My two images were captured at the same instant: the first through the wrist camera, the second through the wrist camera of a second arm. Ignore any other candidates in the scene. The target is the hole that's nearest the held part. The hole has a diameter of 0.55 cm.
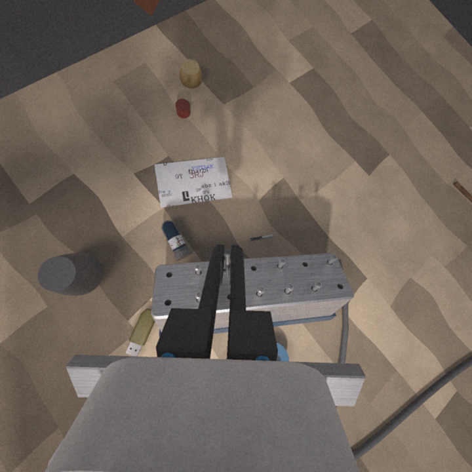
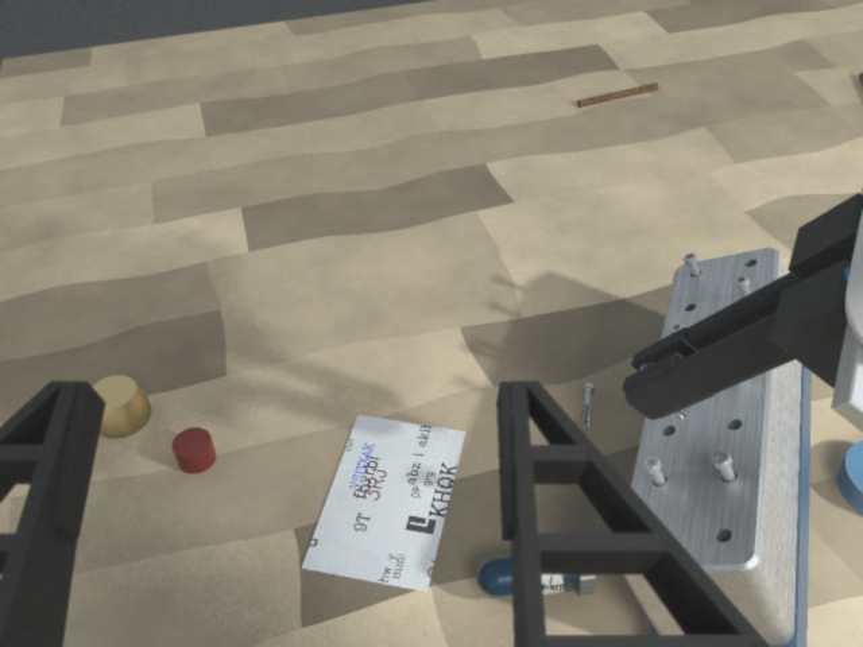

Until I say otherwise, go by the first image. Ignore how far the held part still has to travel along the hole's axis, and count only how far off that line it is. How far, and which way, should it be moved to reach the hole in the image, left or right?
1 mm left
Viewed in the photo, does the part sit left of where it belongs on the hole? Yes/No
No
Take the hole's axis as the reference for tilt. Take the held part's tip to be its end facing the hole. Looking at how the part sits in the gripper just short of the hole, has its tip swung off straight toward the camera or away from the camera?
Its tip has swung 9° toward the camera.
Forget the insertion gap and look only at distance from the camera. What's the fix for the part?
Move it away from the camera.
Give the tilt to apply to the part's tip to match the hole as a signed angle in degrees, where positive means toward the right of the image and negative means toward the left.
-5°
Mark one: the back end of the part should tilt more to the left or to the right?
right
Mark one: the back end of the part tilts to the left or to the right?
left
